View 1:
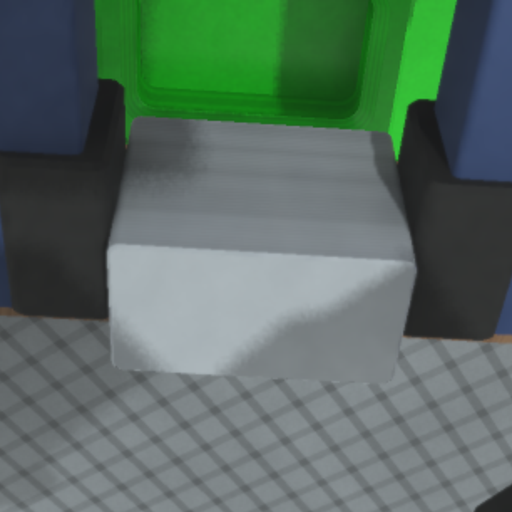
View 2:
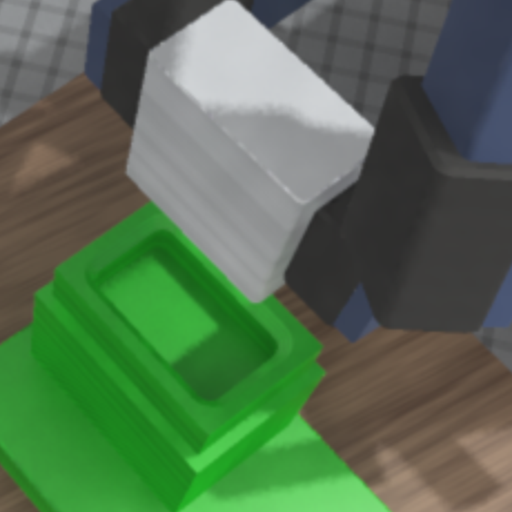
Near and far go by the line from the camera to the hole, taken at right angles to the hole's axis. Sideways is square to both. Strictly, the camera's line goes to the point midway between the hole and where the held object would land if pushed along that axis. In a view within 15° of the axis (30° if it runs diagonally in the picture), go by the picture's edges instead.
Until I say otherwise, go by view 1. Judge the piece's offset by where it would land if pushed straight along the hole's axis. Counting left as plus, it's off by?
-0.7 mm

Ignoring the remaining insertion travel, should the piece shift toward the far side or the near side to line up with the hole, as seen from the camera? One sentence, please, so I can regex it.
It should shift toward the near side.
